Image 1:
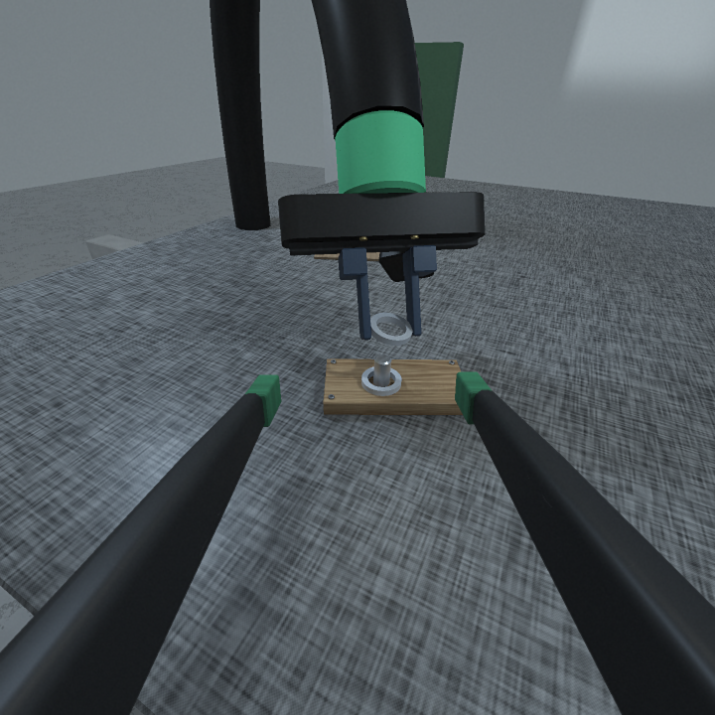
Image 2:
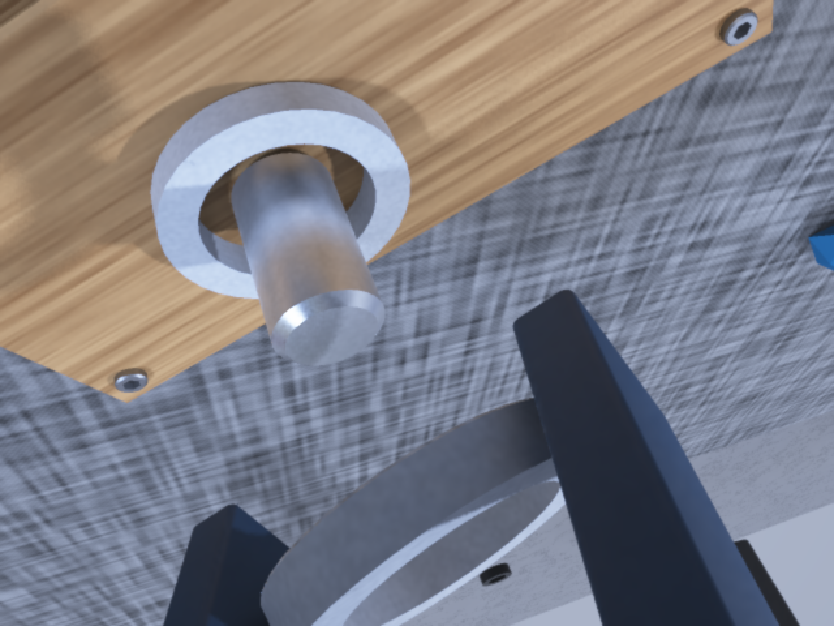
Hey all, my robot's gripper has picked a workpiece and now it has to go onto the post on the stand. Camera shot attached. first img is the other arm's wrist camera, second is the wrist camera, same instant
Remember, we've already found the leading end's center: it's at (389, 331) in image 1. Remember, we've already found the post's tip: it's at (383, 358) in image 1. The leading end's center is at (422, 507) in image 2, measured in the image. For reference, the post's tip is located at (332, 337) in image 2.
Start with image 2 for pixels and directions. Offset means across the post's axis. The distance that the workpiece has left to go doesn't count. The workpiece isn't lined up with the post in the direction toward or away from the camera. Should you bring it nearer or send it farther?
Farther
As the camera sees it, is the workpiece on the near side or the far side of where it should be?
the near side
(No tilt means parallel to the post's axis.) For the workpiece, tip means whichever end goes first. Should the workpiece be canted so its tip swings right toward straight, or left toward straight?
Right
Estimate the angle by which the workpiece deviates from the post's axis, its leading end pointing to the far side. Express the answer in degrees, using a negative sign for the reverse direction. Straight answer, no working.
-4
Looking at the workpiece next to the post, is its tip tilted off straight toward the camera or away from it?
Its tip is tilted off toward the camera.
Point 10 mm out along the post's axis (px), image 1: (384, 346)
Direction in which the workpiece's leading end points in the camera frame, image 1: [-0.20, 0.72, 0.67]
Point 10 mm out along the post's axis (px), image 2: (360, 419)
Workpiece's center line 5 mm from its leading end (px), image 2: (455, 559)
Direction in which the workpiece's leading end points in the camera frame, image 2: [-0.53, -0.72, 0.45]
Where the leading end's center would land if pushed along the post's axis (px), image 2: (350, 313)
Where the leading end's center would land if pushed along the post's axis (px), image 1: (387, 356)
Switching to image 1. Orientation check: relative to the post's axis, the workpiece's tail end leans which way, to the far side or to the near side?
Near side
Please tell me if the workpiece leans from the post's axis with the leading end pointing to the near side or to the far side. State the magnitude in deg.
6° to the far side
